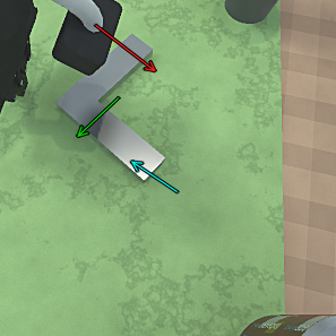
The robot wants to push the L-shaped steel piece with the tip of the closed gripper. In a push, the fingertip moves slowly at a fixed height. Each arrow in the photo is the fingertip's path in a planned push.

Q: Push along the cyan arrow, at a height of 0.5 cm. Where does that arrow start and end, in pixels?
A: From (177, 191) to (132, 161)

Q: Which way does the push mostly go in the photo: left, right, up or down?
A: left

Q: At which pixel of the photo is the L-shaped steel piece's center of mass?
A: (111, 104)

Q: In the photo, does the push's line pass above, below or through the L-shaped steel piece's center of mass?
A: Below it

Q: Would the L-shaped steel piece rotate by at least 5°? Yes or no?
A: Yes
